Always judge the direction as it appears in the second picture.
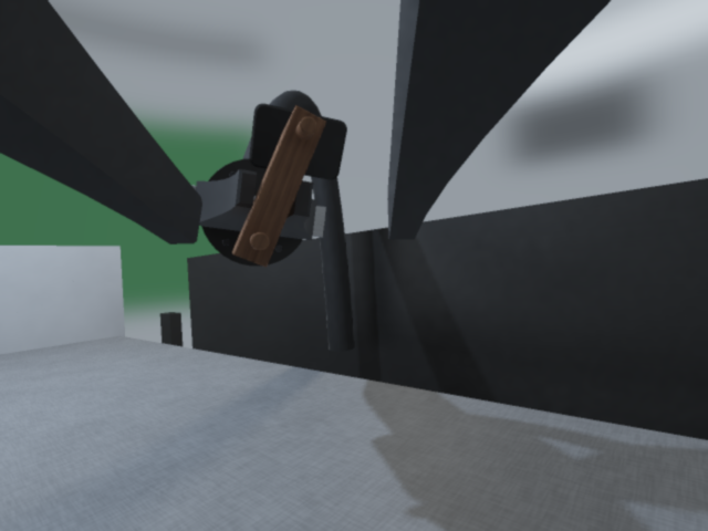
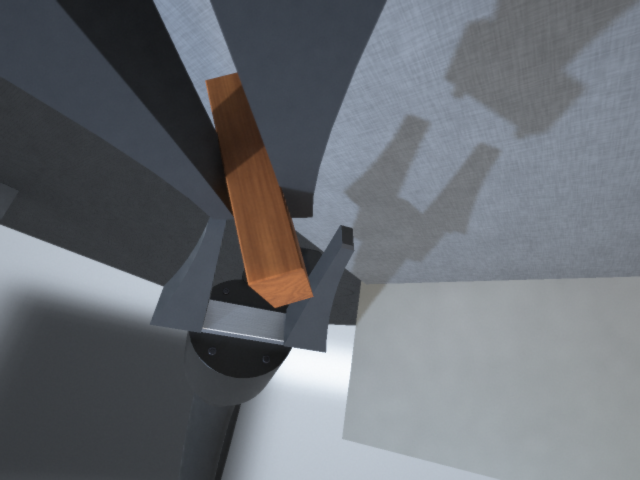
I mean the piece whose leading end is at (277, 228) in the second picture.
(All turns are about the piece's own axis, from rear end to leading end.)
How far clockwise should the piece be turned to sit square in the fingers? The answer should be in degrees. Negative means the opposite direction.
16
